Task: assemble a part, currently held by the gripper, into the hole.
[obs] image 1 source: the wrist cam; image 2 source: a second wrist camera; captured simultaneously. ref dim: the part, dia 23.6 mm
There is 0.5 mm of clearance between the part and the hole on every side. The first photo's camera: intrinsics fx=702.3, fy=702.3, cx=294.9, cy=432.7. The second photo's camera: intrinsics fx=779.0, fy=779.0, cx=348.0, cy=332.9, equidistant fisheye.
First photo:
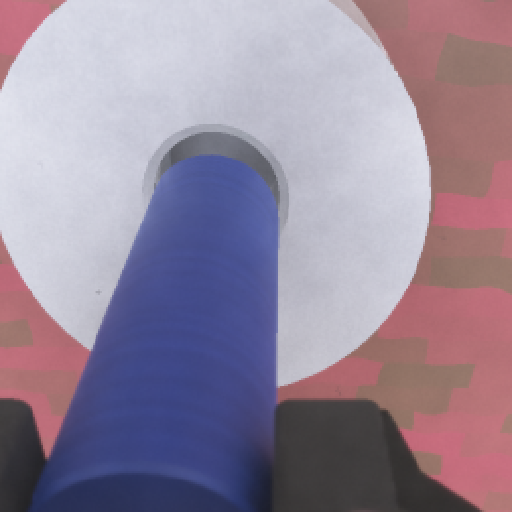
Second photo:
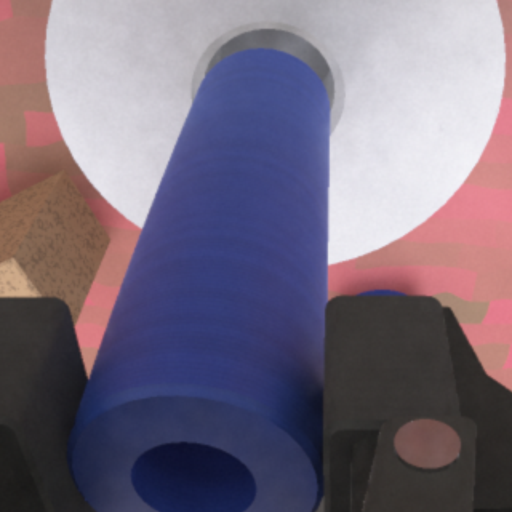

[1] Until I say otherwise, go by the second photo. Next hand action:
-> It's lined up and straight, so push it straight in.
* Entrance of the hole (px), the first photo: [216, 200]
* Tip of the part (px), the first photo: [214, 219]
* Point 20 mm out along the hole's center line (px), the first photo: [207, 244]
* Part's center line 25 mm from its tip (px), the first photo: [202, 282]
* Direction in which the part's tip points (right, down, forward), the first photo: [-0.01, -0.63, 0.78]
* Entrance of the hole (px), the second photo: [267, 95]
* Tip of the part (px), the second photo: [262, 112]
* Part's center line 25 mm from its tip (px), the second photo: [248, 179]
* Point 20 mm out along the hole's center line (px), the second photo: [258, 140]
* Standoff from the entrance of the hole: 8.7 mm
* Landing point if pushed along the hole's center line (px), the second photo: [266, 93]
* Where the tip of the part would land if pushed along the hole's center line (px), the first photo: [217, 202]
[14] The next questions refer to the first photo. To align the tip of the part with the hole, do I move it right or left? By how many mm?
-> 0.3 mm left
